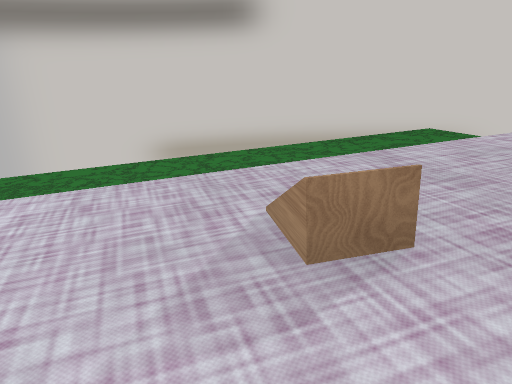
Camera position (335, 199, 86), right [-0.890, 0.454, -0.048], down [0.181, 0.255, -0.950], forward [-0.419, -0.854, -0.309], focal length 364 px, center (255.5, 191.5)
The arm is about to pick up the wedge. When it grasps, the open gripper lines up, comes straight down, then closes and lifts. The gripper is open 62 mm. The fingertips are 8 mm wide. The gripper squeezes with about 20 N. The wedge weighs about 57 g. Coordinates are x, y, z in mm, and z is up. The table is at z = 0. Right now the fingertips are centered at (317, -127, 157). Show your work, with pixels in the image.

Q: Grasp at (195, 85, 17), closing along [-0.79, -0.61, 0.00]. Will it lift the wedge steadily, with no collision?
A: Open fingertips: (408, 240) and (415, 194)
Their height above the table: 17 mm
Way in: clear.
The fingers overlap it by 25 mm from their tips.
They meet a corner or a slope.
That's too steep for friction to hold.
Answer: No
